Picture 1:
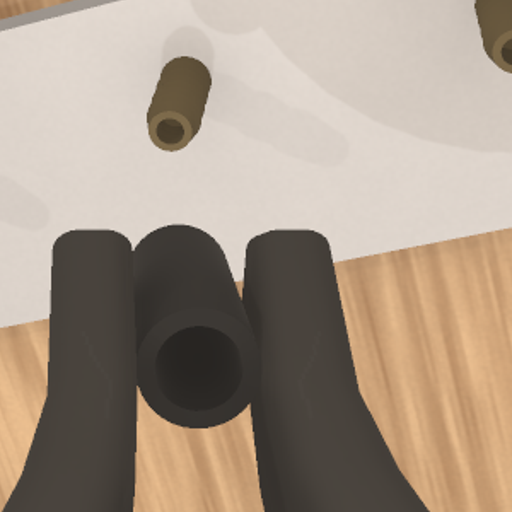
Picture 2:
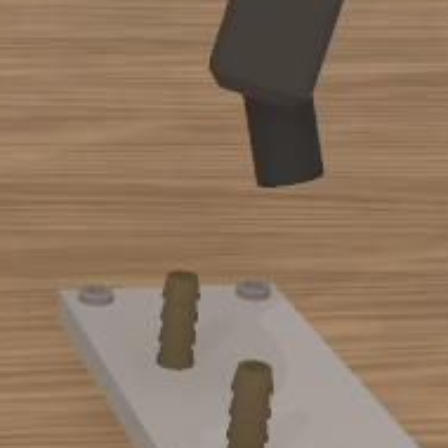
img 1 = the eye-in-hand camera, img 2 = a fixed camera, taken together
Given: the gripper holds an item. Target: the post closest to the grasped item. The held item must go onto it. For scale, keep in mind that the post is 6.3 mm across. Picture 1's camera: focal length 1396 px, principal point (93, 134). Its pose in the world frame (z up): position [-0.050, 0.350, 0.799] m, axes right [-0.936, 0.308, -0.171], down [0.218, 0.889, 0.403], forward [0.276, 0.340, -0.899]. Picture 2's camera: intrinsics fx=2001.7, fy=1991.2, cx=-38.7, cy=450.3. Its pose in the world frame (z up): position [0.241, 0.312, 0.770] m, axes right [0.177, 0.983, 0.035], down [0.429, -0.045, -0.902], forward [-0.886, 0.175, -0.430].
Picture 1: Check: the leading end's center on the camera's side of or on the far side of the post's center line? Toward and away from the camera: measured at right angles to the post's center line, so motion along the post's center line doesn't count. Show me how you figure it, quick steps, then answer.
Picture 1: leading end at (177, 272), post at (170, 131)
Picture 2: leading end at (290, 180), post at (254, 366)
Let g be the gap along the axis, d the offset away from picture 1's camera, and s the offset to the right in picture 1
s ≈ 4.5 mm
In picture 1 it looks 12.6 mm out along the axis: 0.42 g + 0.91 d - 0.03 s = 12.6
In picture 2 it looks 26.8 mm out along the axis: 0.92 g - 0.07 d + 0.38 s = 26.8
Solving: g = 27.4 mm, d = 1.4 mm
Answer: far side
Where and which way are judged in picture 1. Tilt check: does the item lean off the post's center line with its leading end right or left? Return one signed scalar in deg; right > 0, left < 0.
-6
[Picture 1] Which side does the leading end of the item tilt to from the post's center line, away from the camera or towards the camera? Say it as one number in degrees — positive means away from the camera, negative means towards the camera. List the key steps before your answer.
Leading end at (177, 272)
20 mm back along its center line: (192, 339)
If it were straight, that would be at (149, 393)
The difference has a component of 56.9 px towards the camera
At about 10.33 px/mm, that's 56.9 / 10.33 = 5.5 mm
Its rear end leans asin(5.5 / 20) = 16° that way, so its leading end points away from the camera
Answer: 16
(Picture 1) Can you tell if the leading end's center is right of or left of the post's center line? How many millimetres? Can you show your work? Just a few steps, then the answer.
Leading end at (177, 272), post at (170, 131)
Gap along the axis ≈ 27.2 mm
Pushed straight on, it lands at (206, 153)
Its miss has a component of 40.6 px right
Scale that way ≈ 8.95 px/mm
Offset = 40.6 / 8.95 = 4.5 mm
Answer: 4.5 mm right
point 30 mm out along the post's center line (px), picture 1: (130, 261)
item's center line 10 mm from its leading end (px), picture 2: (280, 110)
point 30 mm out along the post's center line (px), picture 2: (275, 169)
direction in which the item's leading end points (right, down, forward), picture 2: [0.19, 0.95, 0.23]
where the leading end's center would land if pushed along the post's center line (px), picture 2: (271, 357)
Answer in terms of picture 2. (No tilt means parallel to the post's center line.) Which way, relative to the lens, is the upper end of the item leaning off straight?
Away from the lens
